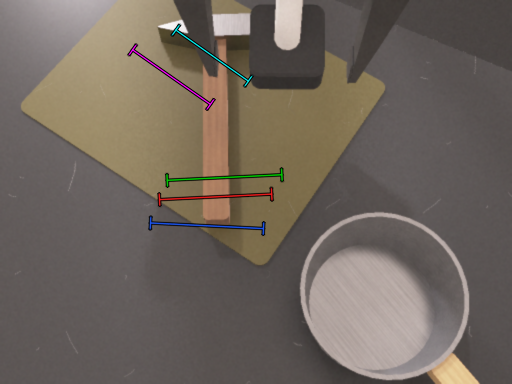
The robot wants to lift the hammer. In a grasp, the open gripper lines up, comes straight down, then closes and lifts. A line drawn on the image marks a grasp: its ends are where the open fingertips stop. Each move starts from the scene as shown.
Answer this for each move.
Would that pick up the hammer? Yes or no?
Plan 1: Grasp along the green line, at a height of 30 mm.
No
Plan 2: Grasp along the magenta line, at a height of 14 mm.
No
